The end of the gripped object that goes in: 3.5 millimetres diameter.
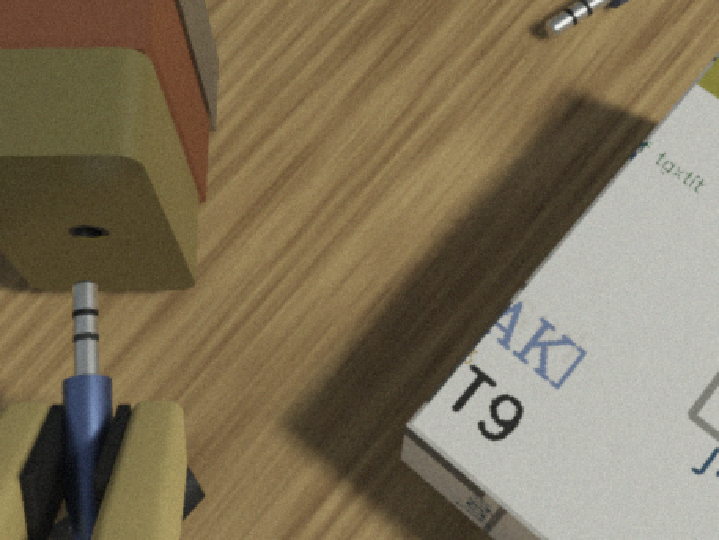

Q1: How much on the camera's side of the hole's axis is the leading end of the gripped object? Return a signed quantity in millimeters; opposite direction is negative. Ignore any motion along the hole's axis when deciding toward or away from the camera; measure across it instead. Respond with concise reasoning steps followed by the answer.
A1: Tip at [84, 283], hole at [88, 232]
Gap along the axis ≈ 7.9 mm
Pushed straight in, it lands at [89, 230]
Its miss has a component of 1.6 px towards the camera
Scale that way ≈ 2.39 px/mm
Offset = 1.6 / 2.39 = 0.7 mm
Final answer: +0.7
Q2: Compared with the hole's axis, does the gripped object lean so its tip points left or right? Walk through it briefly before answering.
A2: Tip at [84, 283]
30 mm back along its center line: [89, 501]
If it were straight, that would be at [65, 502]
The difference has a component of 23.8 px right
At about 7.81 px/mm, that's 23.8 / 7.81 = 3.0 mm
Its back end leans asin(3.0 / 30) = 6° that way, so its tip points left
Final answer: left
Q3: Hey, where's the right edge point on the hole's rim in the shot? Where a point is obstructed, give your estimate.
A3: [103, 233]
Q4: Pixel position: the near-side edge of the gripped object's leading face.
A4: [85, 280]
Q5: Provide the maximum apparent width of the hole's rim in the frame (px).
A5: 29
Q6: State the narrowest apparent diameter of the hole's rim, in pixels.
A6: 10
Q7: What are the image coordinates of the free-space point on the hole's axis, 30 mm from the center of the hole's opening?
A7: [70, 442]
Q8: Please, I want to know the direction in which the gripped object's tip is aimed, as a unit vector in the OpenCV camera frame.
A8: [-0.11, -0.92, 0.39]
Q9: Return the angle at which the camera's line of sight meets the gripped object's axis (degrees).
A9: 71
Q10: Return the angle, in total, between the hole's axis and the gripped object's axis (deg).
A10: 6
